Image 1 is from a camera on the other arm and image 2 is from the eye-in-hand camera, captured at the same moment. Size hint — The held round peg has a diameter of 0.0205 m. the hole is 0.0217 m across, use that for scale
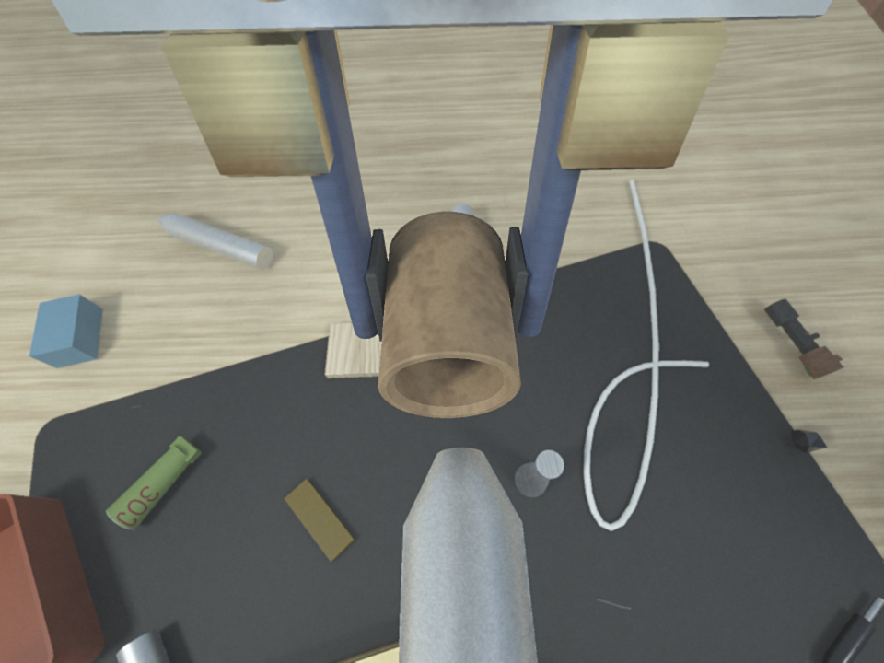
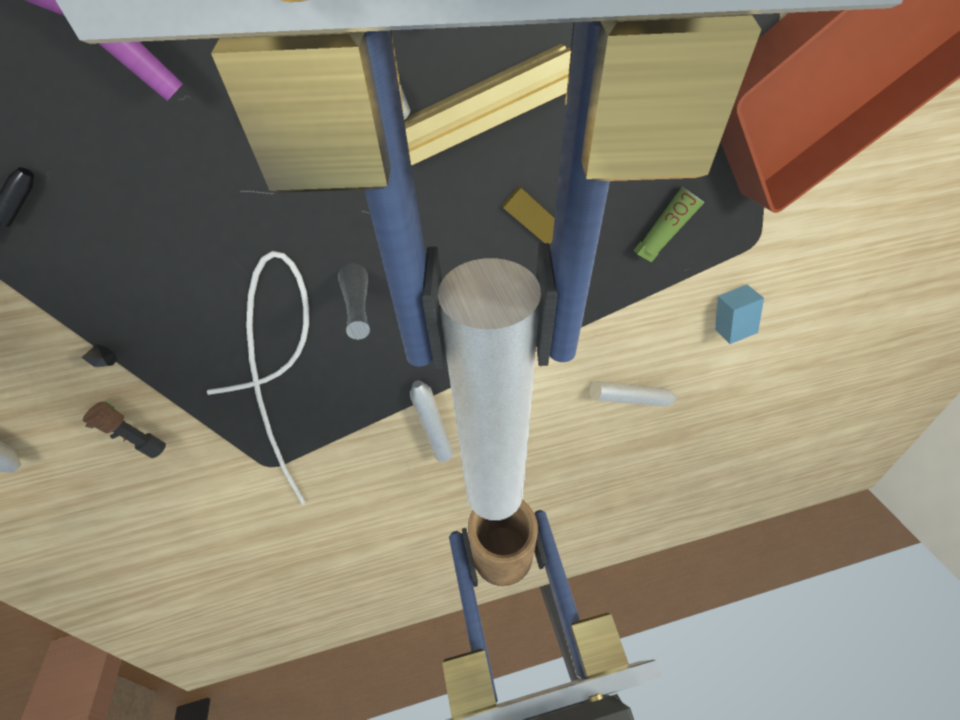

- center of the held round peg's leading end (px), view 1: x=460, y=455
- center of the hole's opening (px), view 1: x=449, y=390
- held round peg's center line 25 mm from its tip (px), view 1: x=465, y=613
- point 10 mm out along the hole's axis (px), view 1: x=450, y=439
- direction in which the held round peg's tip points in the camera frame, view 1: [-0.01, -0.82, 0.57]
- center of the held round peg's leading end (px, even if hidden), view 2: x=495, y=505
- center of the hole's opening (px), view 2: x=502, y=526
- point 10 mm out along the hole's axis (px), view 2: x=502, y=516
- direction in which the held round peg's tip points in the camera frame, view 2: [0.04, 0.63, 0.78]
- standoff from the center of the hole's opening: 12 mm
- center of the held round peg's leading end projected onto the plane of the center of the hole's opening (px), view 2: x=495, y=516
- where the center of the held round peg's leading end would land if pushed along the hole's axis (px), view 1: x=458, y=400
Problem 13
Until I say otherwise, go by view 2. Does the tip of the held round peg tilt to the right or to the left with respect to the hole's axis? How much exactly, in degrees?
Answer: 0.0°
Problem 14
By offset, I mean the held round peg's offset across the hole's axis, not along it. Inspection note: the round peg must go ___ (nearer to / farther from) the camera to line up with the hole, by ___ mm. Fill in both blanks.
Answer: Nearer to, 4 mm
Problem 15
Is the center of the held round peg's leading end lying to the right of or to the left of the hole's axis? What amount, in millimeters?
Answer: left, 3 mm
